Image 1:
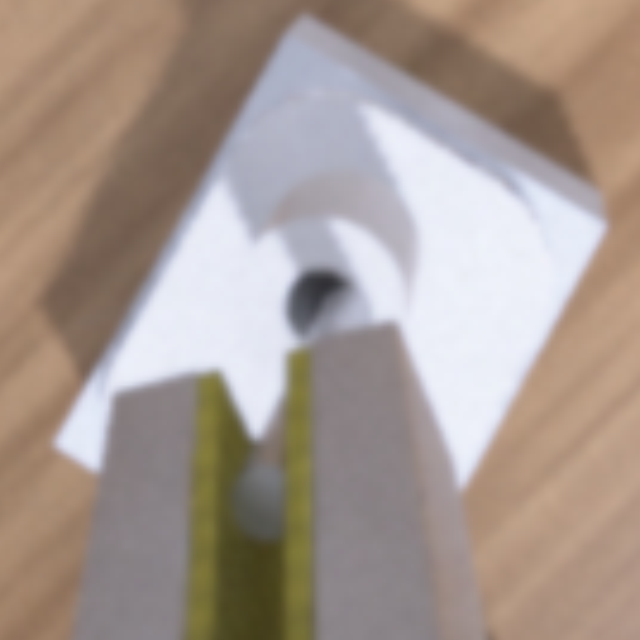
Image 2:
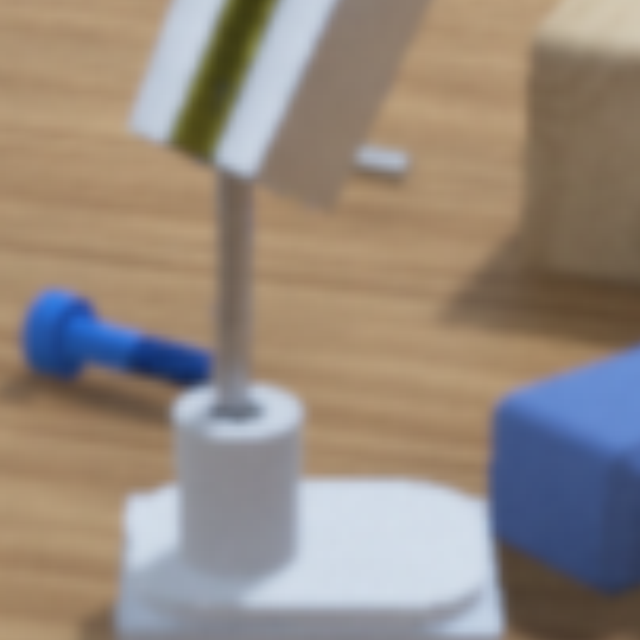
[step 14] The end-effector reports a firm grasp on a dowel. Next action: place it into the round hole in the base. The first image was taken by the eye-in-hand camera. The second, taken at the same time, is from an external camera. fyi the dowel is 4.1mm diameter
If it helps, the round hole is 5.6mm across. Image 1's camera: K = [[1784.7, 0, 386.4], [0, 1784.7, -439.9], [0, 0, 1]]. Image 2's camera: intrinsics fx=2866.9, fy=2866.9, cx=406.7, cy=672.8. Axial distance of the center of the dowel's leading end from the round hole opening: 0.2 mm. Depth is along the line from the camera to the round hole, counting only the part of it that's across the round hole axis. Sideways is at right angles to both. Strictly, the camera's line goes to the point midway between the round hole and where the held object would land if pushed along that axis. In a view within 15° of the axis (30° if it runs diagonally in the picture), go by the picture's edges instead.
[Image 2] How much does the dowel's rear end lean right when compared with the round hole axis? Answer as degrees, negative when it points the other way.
1
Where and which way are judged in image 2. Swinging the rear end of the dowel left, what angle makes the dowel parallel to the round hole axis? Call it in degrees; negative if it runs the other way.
1
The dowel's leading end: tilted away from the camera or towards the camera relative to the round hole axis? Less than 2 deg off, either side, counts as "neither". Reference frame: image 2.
neither
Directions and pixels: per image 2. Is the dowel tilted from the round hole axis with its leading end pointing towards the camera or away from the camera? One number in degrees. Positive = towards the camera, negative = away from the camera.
-1
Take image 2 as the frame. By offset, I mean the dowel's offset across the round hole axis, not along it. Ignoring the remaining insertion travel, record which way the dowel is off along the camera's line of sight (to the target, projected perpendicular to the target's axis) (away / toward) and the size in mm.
Away, 2.2 mm
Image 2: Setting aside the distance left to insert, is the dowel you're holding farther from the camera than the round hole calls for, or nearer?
Farther
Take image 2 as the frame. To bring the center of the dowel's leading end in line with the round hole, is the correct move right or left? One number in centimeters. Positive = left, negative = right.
-0.07
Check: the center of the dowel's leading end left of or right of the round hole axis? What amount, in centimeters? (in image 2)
left, 0.07 cm
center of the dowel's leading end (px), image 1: (347, 315)
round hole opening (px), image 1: (318, 308)
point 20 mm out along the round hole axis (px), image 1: (281, 397)
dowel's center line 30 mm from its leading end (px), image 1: (281, 466)
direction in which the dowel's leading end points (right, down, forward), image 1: [0.11, 0.11, 0.99]
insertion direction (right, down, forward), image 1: [0.09, 0.12, 0.99]
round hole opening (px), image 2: (238, 411)
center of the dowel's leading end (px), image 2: (231, 401)
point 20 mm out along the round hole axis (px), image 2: (238, 235)
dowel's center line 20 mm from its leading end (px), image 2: (234, 228)
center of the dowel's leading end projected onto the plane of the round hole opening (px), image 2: (231, 402)
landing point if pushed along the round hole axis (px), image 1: (347, 314)
